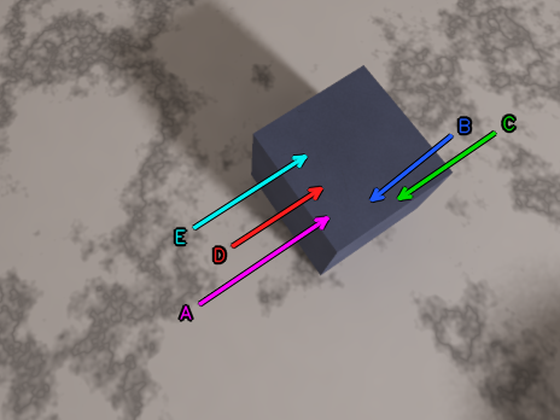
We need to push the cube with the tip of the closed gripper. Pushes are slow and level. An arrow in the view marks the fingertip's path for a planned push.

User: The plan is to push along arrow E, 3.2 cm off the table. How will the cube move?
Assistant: It slides, and turns clockwise by about 25° (seen from above).
